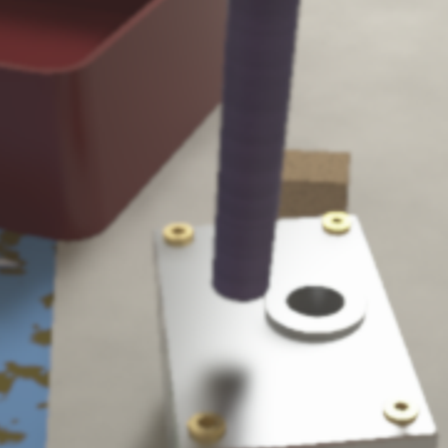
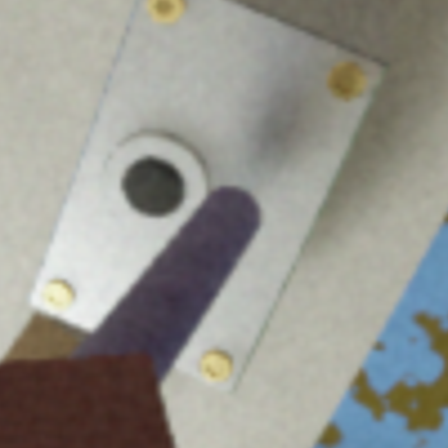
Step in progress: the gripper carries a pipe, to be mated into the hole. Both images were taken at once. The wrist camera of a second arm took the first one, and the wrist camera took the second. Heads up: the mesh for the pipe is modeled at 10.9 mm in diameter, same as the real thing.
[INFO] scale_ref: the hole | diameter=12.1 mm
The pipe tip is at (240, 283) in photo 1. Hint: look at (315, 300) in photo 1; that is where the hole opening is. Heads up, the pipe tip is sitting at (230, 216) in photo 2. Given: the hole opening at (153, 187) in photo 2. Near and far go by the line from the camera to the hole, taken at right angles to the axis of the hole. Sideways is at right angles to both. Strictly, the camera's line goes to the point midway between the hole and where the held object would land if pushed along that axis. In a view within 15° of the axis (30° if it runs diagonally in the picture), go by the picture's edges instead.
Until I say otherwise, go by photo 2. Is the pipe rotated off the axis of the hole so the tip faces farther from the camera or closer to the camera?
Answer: Farther
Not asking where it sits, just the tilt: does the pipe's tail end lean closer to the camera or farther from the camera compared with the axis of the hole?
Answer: Closer
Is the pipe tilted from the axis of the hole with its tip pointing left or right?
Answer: Right
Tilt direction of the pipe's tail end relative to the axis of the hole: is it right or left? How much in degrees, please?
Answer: Left, 4.1 degrees
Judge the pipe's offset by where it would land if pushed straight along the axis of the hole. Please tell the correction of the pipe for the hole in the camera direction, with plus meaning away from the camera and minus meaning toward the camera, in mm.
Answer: +6.0 mm
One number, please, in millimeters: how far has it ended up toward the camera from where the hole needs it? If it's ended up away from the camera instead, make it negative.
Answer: +6.0 mm
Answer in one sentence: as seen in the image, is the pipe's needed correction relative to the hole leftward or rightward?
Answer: Its needed correction is leftward.
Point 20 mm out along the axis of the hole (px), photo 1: (319, 207)
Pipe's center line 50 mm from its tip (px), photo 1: (262, 23)
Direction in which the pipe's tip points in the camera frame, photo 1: [-0.08, 0.68, 0.73]
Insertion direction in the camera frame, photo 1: [-0.01, 0.75, 0.66]
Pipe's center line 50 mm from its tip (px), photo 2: (158, 314)
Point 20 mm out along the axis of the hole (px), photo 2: (125, 230)
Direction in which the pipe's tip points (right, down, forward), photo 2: [0.38, -0.27, 0.89]
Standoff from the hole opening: 8.1 mm
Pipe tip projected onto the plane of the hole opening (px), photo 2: (238, 199)
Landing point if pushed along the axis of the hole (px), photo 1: (241, 320)
